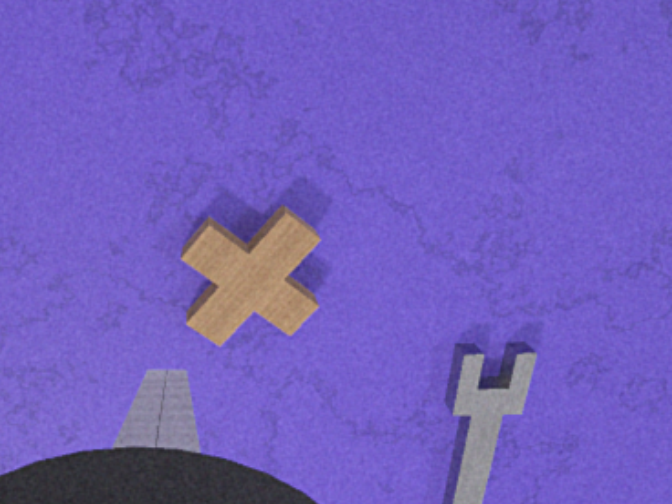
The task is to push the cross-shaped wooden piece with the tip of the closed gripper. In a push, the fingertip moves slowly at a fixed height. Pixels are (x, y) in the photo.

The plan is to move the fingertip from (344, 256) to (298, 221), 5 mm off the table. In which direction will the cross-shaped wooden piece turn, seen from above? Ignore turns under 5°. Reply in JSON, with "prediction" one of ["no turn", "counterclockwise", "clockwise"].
{"prediction": "counterclockwise"}

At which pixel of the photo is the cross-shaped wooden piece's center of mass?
(250, 277)

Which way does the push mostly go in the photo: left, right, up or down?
left
